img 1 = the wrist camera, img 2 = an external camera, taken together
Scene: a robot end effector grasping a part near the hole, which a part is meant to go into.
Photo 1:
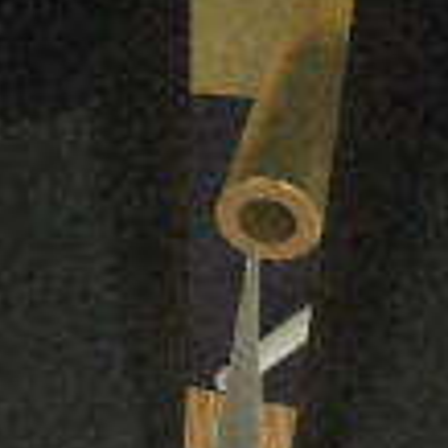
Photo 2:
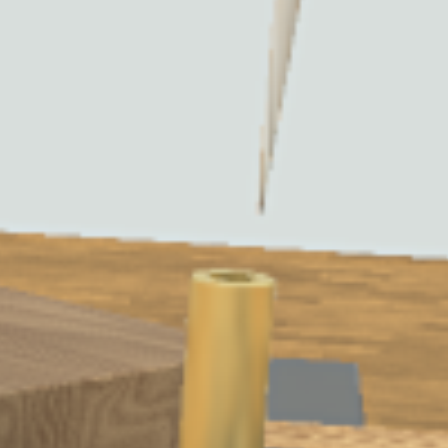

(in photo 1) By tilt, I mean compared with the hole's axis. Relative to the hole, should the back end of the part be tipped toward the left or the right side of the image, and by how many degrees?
Toward the left side, 6 degrees
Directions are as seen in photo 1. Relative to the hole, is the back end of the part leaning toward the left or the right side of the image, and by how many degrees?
Toward the right side, 6 degrees
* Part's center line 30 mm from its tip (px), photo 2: (280, 52)
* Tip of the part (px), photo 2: (258, 215)
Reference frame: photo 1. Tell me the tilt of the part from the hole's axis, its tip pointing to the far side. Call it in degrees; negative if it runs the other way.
5
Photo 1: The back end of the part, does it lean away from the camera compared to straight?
No
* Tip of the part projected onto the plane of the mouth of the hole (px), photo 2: (253, 278)
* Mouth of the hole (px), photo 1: (267, 221)
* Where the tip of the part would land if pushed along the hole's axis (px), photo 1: (267, 201)
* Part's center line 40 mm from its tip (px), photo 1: (239, 423)
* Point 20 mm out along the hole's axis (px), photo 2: (240, 167)
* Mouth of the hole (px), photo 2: (232, 277)
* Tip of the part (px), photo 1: (254, 244)
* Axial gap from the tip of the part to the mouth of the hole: 11.6 mm
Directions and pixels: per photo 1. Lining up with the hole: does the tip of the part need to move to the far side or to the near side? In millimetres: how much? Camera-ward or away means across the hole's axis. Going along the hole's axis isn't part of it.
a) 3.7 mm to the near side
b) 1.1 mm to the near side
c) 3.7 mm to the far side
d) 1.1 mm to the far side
c
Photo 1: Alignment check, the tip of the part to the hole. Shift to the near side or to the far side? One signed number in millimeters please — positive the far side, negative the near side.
3.7
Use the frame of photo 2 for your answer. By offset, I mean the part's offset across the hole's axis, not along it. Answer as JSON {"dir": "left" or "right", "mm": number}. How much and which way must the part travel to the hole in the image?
{"dir": "left", "mm": 3.8}
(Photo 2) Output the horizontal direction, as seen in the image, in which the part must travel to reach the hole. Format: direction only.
left
